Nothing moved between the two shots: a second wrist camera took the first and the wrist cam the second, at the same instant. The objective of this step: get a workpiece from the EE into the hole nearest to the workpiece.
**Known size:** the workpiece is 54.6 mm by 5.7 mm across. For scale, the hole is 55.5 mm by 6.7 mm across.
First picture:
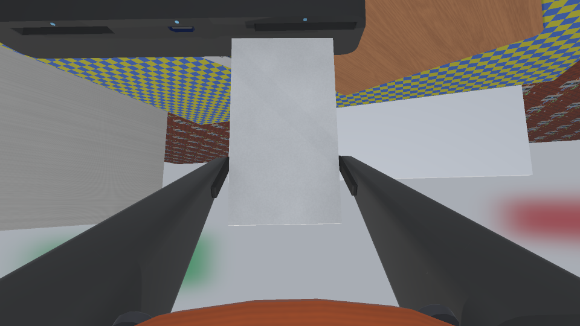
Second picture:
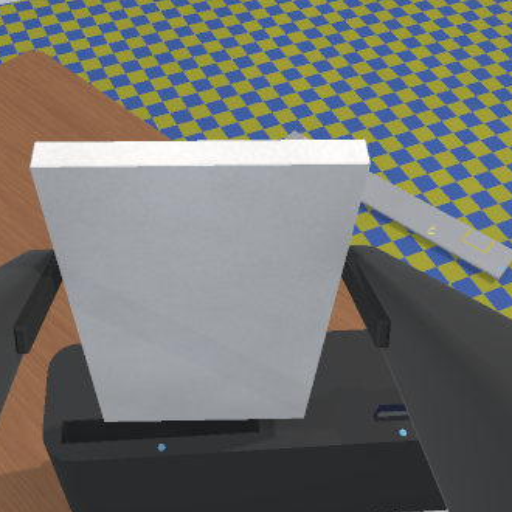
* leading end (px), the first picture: (282, 41)
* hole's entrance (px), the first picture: (304, 27)
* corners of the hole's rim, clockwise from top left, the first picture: (253, 24), (356, 22), (354, 30), (255, 31)
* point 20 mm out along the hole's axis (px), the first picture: (304, 60)
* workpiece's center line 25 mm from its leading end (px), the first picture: (283, 83)
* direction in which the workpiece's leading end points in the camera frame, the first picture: [-0.02, -0.99, 0.17]
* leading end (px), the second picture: (204, 410)
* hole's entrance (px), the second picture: (160, 426)
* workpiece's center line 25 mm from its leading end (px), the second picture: (203, 367)
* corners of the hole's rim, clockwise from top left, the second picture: (62, 420), (256, 409), (259, 431), (61, 442)
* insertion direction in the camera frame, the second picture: [-0.03, 0.62, 0.79]
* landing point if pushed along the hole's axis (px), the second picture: (203, 423)
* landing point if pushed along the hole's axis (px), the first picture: (282, 27)
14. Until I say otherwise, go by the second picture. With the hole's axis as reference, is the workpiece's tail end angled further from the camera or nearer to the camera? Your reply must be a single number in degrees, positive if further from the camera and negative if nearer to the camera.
-1
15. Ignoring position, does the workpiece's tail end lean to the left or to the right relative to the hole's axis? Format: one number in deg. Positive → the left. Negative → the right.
1
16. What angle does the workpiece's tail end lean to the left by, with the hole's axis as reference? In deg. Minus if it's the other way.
1
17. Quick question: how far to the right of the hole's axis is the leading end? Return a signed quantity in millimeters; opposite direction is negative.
12
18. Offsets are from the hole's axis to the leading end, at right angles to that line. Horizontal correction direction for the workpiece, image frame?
left
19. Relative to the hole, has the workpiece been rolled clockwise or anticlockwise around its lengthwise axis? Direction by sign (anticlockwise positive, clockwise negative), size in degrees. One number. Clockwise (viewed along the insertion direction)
-3
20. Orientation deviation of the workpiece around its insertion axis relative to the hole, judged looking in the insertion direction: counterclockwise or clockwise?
clockwise
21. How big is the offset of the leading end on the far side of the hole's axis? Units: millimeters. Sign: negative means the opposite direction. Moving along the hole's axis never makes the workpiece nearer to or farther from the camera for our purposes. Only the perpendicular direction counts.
0
